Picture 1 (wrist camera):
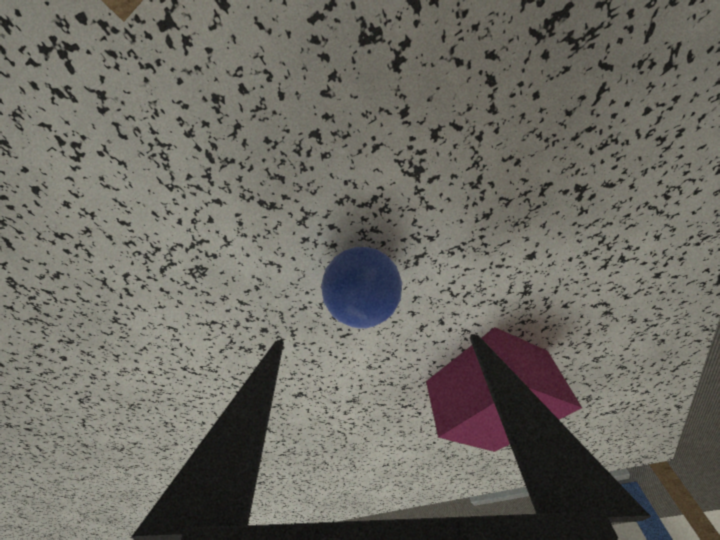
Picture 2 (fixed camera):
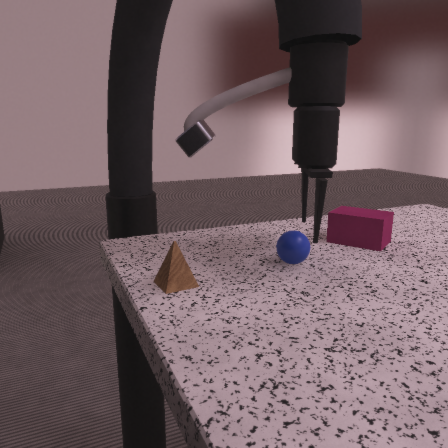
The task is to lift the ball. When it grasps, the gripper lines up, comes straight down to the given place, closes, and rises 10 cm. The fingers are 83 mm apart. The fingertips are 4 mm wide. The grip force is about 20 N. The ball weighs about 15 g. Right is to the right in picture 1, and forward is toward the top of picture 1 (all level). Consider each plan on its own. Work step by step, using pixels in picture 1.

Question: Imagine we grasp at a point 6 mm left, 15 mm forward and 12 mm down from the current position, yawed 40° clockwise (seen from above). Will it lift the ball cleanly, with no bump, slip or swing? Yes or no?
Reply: Open fingertips: [281, 247] and [426, 333]
Their height above the table: 22 mm
Way in: clear.
The fingers overlap it by 14 mm from their tips.
Width at the pads: 35 mm
Once gripped, the pads press on it about 10° from head-on.
Weight: about 15 g
Center of mass: [361, 287], 1 mm horizontally from the middle of where it's gripped
The pads can hold that.
Answer: Yes

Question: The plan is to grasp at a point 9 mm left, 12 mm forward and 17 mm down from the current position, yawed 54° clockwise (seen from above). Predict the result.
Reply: Open fingertips: [294, 232] and [402, 338]
Their height above the table: 16 mm
Way in: clear.
The fingers overlap it by 19 mm from their tips.
Width at the pads: 34 mm
Once gripped, the pads press on it about 20° from head-on.
Weight: about 15 g
Center of mass: [361, 287], 5 mm horizontally from the middle of where it's gripped
The pads can hold that.
Answer: It's held firmly, and lifts cleanly.

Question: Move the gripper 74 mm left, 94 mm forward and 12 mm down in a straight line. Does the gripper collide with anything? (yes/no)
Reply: Path of the gripper's tip: [377, 338] to [122, 97]
Height above the table: 34 mm to 22 mm
Nothing is in the way.
Answer: no
